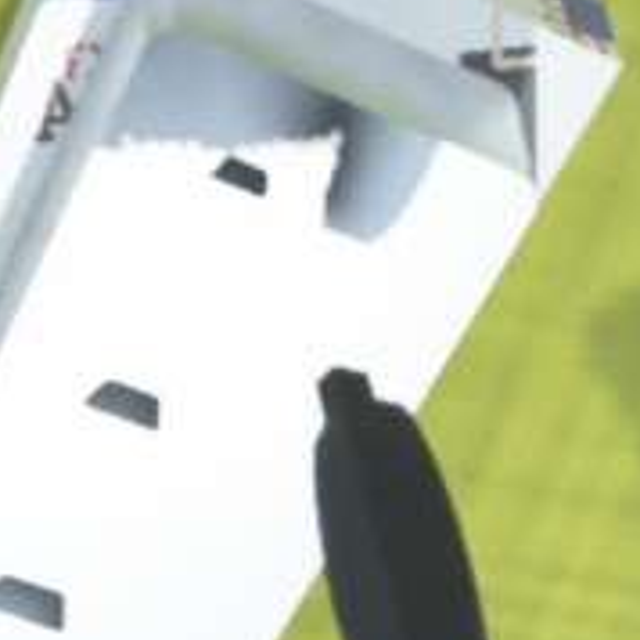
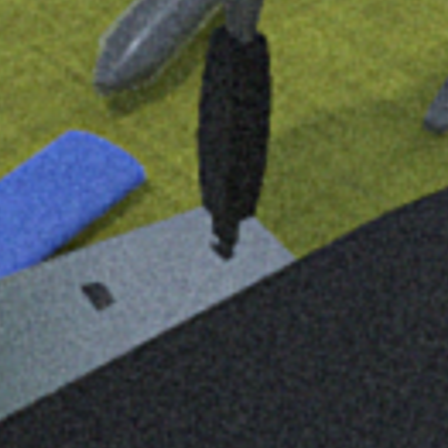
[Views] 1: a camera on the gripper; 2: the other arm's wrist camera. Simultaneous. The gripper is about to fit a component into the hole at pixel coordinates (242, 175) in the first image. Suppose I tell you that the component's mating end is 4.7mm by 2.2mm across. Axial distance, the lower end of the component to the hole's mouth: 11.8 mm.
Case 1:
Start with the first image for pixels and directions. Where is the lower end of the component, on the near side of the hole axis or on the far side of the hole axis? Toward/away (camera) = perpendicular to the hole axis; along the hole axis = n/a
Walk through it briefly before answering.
The first image: leading end at x=345, y=377, hole at x=242, y=175
The second image: leading end at x=226, y=240, hole at x=223, y=250
Let g be the gap along the axis, d the offset away from the first image's camera, and s the offset to the right in the first image
s ≈ 6.3 mm
In the first image it looks 14.7 mm out along the axis: 0.49 g + 0.87 d - 0.03 s = 14.7
In the second image it looks 1.5 mm out along the axis: 0.78 g - 0.55 d - 0.3 s = 1.5
Solving: g = 11.7 mm, d = 10.5 mm
=> Far side

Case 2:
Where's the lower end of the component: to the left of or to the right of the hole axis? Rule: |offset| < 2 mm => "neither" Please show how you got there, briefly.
Leading end at x=345, y=377, hole at x=242, y=175
Gap along the axis ≈ 11.8 mm
Pushed straight in, it lands at x=336, y=291
Its miss has a component of 82.6 px right
Scale that way ≈ 13.14 px/mm
Offset = 82.6 / 13.14 = 6.3 mm
=> Right

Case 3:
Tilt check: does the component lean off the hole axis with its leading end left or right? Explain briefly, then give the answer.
Leading end at x=345, y=377
20 mm back along its center line: x=392, y=553
If it were straight, that would be at x=363, y=543
The difference has a component of 28.7 px right
At about 14.46 px/mm, that's 28.7 / 14.46 = 2.0 mm
Its tail end leans asin(2.0 / 20) = 6° that way, so its leading end points left
=> Left

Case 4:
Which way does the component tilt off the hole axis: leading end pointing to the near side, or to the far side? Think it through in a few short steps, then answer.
Leading end at x=345, y=377
20 mm back along its center line: x=392, y=553
If it were straight, that would be at x=363, y=543
The difference has a component of 14.7 px to the far side
At about 11.68 px/mm, that's 14.7 / 11.68 = 1.3 mm
Its tail end leans asin(1.3 / 20) = 4° that way, so its leading end points to the near side
=> Near side

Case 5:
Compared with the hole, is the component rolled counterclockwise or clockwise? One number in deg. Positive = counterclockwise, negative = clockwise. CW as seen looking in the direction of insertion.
5
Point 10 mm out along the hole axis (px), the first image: x=247, y=247
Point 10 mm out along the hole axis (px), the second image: x=222, y=197
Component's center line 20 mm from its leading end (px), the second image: x=233, y=135
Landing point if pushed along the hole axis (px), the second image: x=227, y=304

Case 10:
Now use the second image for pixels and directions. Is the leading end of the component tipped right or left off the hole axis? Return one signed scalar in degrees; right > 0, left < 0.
-3

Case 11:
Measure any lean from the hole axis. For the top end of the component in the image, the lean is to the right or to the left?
right
